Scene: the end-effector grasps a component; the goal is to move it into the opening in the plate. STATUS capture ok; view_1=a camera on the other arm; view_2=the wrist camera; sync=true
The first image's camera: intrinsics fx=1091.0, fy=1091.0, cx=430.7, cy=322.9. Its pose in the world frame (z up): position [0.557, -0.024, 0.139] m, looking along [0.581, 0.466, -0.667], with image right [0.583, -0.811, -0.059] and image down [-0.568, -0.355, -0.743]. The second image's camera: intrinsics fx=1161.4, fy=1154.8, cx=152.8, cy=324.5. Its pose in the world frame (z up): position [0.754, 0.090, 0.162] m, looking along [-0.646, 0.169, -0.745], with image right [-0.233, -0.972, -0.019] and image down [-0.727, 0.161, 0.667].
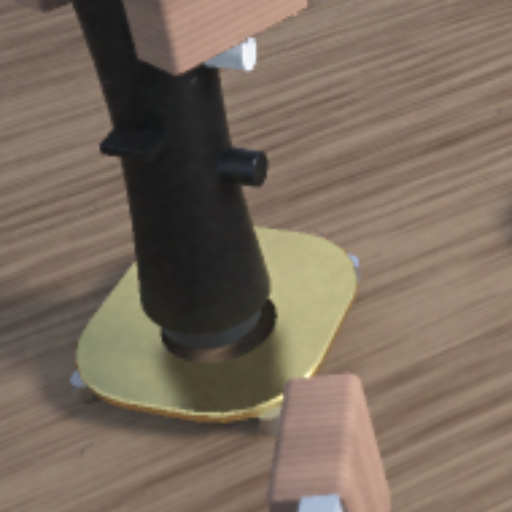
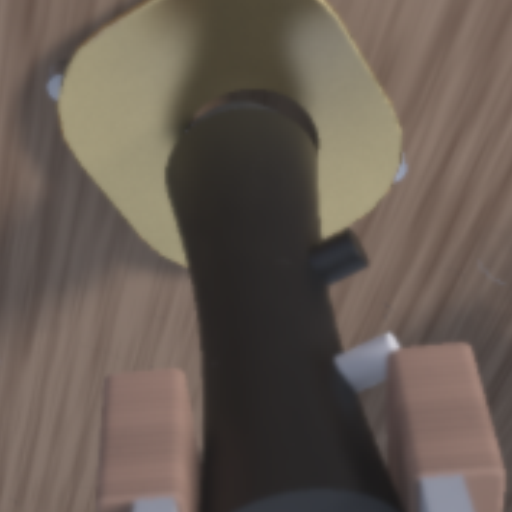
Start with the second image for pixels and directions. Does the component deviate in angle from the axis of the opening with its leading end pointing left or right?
left
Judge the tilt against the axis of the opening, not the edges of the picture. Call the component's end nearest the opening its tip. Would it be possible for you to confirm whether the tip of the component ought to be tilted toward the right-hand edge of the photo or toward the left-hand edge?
It ought to be tilted toward the right-hand edge.
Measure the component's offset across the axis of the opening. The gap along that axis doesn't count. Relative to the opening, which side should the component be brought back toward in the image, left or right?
Right
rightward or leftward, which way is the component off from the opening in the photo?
leftward
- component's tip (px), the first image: (211, 315)
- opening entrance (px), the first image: (218, 322)
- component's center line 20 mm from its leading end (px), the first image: (193, 231)
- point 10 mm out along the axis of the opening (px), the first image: (208, 281)
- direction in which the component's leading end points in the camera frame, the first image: [0.02, 0.72, 0.69]
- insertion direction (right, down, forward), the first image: [0.06, 0.74, 0.67]
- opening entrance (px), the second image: (250, 148)
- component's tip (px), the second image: (237, 151)
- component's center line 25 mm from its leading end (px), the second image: (253, 247)
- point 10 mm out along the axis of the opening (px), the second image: (253, 184)
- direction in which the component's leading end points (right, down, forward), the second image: [-0.04, -0.66, 0.75]
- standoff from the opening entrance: 0.06 cm
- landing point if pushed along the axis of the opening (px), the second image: (237, 149)
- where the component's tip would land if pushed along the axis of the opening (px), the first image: (212, 317)
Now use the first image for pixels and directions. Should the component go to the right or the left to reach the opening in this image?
The right
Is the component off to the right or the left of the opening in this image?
The left
